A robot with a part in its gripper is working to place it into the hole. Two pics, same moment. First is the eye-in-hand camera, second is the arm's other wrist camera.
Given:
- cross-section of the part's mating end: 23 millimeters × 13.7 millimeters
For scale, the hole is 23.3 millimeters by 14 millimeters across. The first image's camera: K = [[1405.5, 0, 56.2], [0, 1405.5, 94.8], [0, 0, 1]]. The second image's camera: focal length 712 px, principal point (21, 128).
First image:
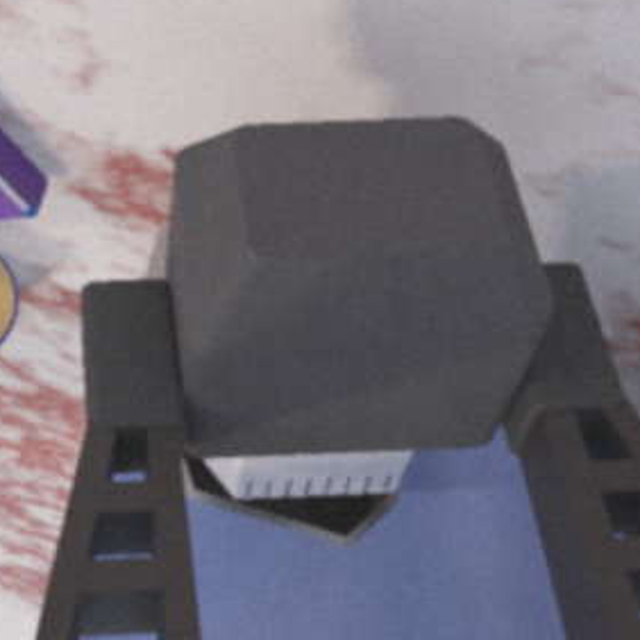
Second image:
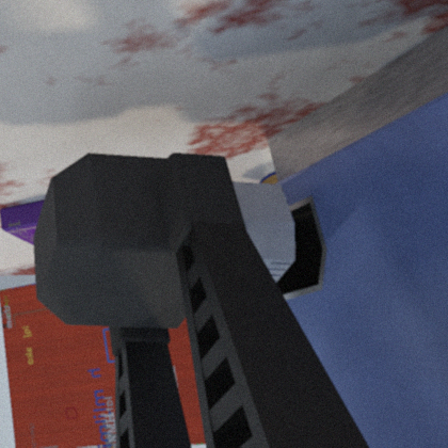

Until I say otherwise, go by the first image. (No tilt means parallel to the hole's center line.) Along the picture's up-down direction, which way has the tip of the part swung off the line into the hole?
Downward

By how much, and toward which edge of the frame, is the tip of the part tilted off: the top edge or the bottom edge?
9° toward the bottom edge

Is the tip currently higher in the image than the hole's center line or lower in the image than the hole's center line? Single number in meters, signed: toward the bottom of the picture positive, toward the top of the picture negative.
0.000

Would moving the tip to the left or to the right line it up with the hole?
Left

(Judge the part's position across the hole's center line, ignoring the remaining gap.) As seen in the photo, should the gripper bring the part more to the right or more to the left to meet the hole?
It should bring it more to the left.

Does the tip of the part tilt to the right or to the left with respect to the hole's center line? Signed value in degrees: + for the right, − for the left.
4

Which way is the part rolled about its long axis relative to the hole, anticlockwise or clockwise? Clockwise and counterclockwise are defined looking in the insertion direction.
Anticlockwise

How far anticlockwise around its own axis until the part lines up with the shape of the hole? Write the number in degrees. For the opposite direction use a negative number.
-19
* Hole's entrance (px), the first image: (283, 449)
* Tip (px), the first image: (304, 433)
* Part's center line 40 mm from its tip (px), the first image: (362, 201)
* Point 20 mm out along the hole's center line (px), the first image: (325, 382)
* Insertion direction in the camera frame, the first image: [-0.06, 0.53, 0.85]
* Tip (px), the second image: (266, 250)
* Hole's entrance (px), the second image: (281, 255)
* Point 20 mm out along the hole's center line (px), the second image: (188, 262)
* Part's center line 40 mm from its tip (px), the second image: (56, 240)
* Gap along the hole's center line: 0.004 m
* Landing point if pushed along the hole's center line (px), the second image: (284, 249)
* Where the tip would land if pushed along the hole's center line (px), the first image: (296, 446)
